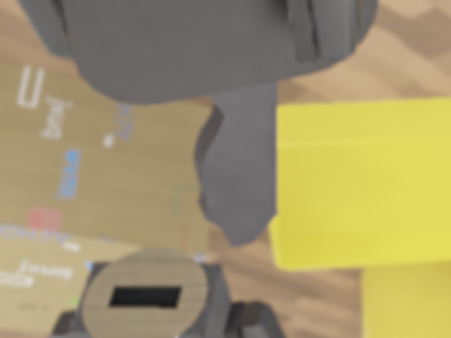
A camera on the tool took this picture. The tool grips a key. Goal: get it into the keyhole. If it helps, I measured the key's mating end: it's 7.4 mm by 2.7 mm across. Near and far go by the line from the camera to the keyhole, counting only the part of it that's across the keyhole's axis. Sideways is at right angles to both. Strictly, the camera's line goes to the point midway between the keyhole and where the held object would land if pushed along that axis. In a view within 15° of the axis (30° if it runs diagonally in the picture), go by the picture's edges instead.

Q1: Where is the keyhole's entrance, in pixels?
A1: (145, 297)
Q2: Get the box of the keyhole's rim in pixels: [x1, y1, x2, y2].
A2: [107, 285, 183, 309]
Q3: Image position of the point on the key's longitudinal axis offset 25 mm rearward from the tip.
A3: (230, 26)
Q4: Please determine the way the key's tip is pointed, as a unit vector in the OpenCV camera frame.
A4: [-0.11, 0.78, 0.62]
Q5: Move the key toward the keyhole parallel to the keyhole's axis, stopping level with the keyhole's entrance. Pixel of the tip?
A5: (255, 297)
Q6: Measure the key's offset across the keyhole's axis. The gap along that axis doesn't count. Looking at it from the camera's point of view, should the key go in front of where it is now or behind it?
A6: behind
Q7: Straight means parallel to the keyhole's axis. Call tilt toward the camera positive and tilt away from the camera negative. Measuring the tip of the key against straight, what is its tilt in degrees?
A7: +4.2°
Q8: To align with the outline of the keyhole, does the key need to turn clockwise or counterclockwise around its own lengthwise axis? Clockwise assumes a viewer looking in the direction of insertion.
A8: Clockwise
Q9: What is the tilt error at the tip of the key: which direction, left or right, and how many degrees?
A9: Left, 9.1°
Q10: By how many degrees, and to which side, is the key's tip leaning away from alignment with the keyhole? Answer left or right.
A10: 9.1 degrees, left
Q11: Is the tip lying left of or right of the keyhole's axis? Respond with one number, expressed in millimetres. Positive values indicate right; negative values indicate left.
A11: 10.9
